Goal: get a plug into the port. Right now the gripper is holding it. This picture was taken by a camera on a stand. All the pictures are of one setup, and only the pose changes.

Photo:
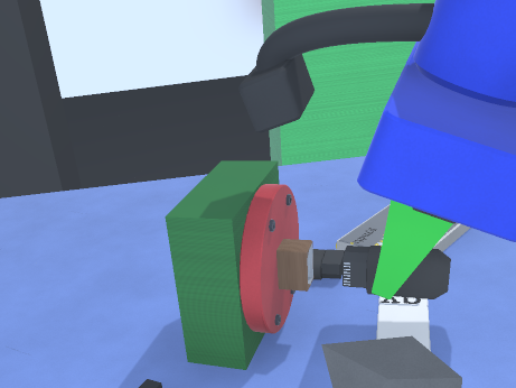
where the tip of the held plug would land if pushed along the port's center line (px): x=310, y=265
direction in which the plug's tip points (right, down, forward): [-0.92, -0.09, 0.37]

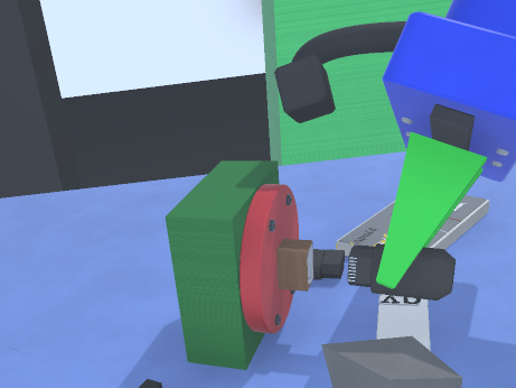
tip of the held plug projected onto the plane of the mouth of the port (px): x=313, y=263
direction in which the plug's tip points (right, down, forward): [-0.90, -0.13, 0.42]

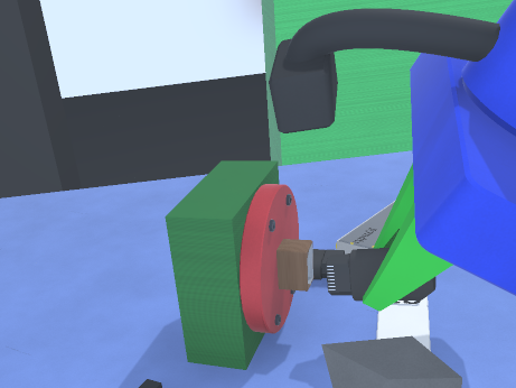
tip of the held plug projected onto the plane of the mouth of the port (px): x=307, y=274
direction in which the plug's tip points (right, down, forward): [-0.87, 0.01, 0.50]

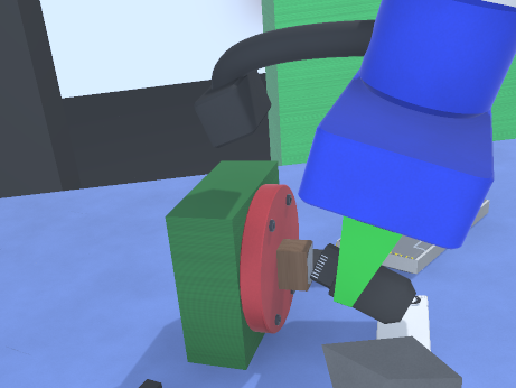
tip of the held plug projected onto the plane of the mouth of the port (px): x=310, y=261
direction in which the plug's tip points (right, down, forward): [-0.84, -0.47, 0.27]

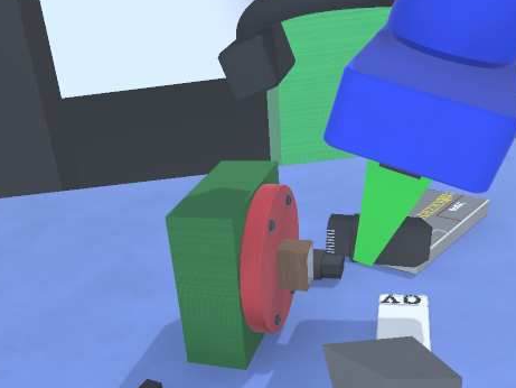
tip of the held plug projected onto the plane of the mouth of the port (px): x=313, y=235
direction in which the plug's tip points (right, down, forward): [-0.93, -0.11, 0.35]
